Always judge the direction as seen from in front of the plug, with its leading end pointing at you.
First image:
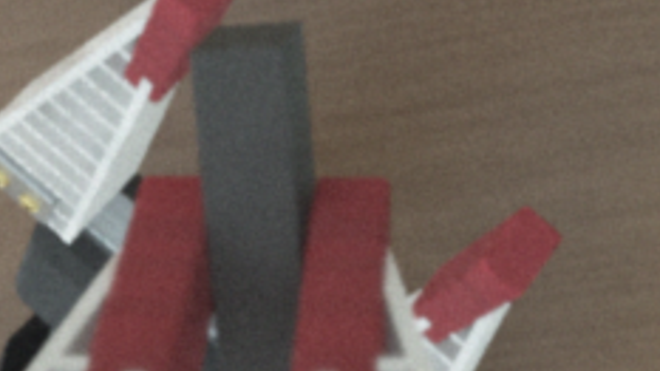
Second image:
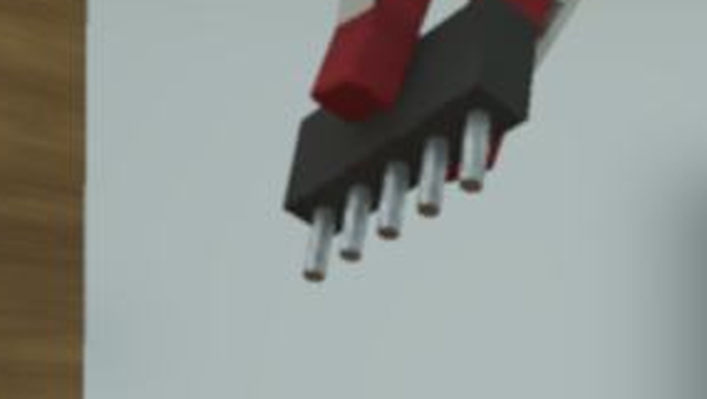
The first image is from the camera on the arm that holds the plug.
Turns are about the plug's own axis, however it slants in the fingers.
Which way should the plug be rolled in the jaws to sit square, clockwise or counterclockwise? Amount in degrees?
counterclockwise, 5°
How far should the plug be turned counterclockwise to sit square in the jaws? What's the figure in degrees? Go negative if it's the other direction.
5
